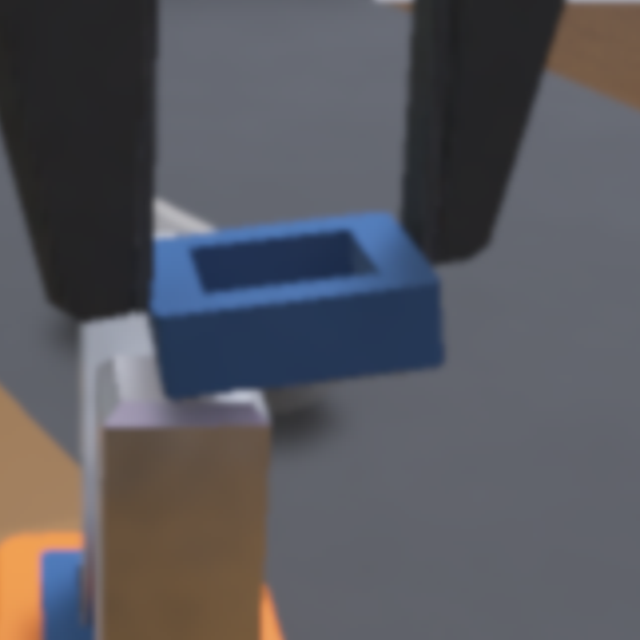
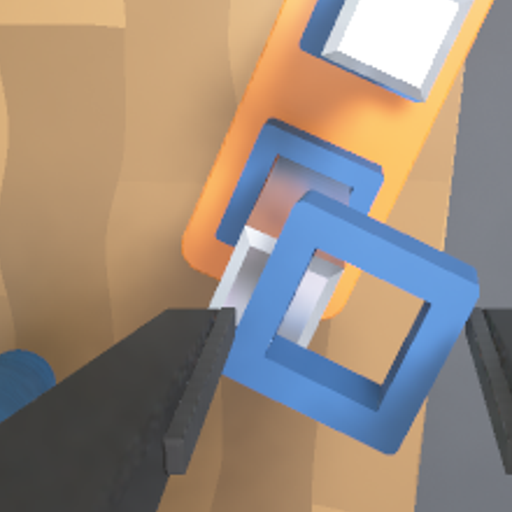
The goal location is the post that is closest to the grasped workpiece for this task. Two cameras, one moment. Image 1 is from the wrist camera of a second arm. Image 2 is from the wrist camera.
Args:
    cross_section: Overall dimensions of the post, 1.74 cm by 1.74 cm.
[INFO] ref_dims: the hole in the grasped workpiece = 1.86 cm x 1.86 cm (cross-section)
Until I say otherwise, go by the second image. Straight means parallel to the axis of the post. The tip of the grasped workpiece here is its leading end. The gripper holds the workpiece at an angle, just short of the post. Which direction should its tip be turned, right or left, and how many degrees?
Left, 6 degrees
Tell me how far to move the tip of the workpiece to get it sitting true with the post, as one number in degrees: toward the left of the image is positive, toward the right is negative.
6°
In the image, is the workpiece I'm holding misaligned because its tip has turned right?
Yes
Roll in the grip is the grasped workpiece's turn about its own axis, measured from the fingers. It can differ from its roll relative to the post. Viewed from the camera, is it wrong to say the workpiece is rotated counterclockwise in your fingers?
Yes
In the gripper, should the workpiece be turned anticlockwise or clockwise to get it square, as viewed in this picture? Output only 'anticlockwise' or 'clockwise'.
anticlockwise
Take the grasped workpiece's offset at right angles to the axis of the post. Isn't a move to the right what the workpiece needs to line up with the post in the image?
No
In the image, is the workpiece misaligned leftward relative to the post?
No
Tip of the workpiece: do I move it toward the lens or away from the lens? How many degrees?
Toward the lens, 3°
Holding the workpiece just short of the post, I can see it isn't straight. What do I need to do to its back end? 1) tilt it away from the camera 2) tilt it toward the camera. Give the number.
1
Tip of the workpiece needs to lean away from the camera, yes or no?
No
